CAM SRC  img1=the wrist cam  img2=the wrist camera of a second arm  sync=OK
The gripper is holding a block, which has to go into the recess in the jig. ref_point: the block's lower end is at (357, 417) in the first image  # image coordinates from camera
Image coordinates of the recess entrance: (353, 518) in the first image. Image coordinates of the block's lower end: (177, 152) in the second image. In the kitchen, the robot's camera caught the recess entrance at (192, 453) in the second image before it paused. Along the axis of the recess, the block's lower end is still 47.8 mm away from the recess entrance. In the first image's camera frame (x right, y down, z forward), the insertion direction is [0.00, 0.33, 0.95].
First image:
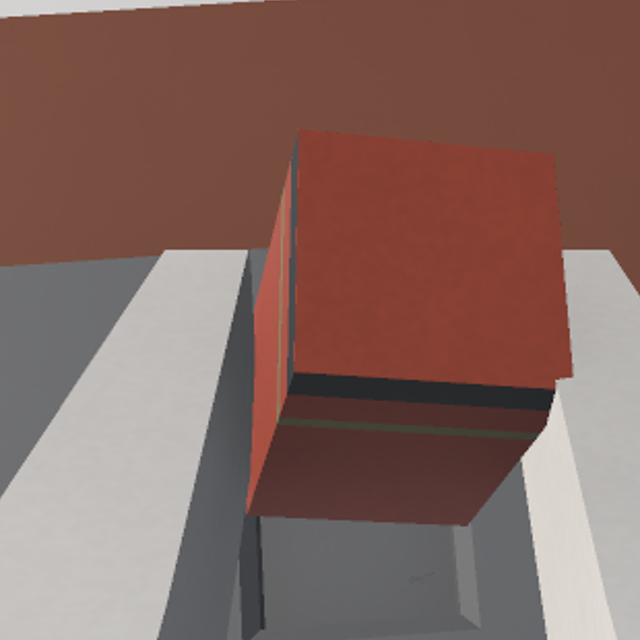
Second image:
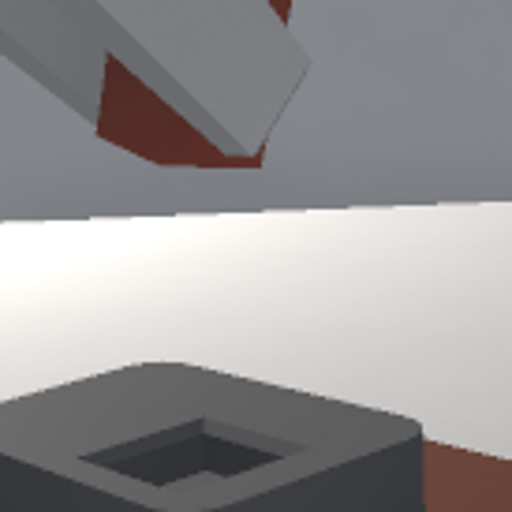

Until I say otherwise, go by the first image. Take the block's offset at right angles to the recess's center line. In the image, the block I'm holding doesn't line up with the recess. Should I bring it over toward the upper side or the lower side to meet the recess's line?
lower
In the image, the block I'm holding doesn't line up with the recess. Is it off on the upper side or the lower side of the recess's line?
upper
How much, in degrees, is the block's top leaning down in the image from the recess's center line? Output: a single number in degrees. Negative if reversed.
-9
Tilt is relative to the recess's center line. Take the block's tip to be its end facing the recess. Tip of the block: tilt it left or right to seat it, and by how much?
Right by 11°
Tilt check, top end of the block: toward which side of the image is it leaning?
Right
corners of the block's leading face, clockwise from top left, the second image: (95, 136), (192, 139), (261, 168), (161, 166)
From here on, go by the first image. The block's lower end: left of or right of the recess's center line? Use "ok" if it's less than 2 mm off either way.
ok
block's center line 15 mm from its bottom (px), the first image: (393, 340)
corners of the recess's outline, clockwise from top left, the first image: (250, 429), (443, 414), (461, 612), (259, 628)
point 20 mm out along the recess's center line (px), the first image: (350, 487)
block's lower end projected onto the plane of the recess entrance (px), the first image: (364, 511)
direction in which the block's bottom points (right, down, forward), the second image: [-0.15, 0.90, 0.40]
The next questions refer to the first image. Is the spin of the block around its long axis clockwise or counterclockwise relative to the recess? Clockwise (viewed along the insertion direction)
clockwise
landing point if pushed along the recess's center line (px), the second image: (201, 453)
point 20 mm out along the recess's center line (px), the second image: (182, 332)
